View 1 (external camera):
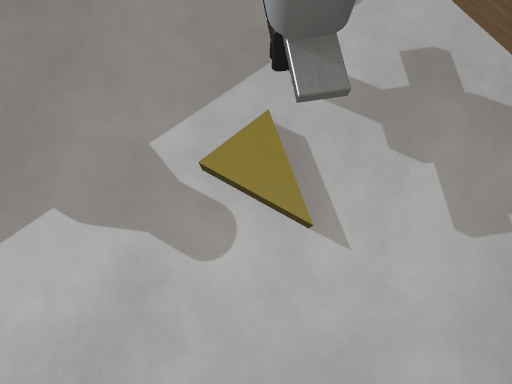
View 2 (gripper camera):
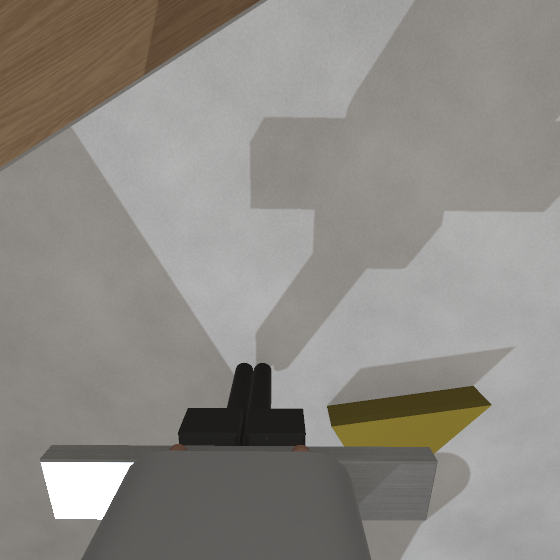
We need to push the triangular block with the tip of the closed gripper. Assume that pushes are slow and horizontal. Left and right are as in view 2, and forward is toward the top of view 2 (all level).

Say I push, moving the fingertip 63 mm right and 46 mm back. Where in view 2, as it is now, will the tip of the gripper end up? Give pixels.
[385, 462]

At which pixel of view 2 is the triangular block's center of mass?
[394, 434]

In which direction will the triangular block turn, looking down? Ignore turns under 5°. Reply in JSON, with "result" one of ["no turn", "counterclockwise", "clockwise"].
{"result": "counterclockwise"}

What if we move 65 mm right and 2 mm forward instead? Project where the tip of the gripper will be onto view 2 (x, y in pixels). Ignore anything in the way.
[398, 377]

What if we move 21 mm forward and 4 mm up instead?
[252, 343]
